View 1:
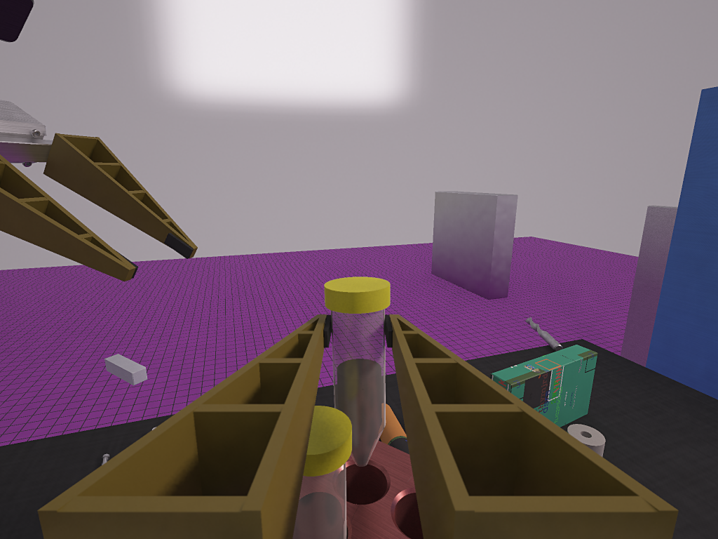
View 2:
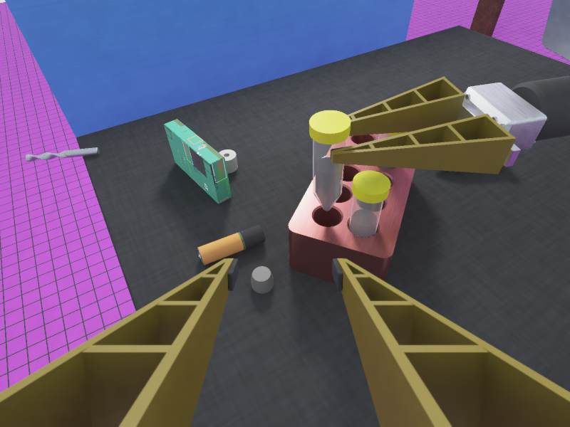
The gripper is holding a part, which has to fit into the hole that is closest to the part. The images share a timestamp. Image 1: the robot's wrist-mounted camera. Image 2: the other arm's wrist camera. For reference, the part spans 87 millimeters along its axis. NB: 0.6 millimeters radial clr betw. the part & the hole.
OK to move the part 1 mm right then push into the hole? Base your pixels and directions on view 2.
No. Swing the part's upper end 2 deg away from the camera, pivoting on its tip. Then make that move, and guide it straight in.
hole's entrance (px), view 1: [361, 480]
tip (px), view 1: [361, 462]
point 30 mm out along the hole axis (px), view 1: [361, 425]
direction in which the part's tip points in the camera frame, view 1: [0.02, 0.98, 0.19]
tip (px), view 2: [326, 208]
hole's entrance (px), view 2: [327, 215]
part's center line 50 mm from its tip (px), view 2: [328, 163]
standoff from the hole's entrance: 9 mm
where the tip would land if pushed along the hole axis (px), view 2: [326, 215]
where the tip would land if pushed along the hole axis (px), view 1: [361, 478]
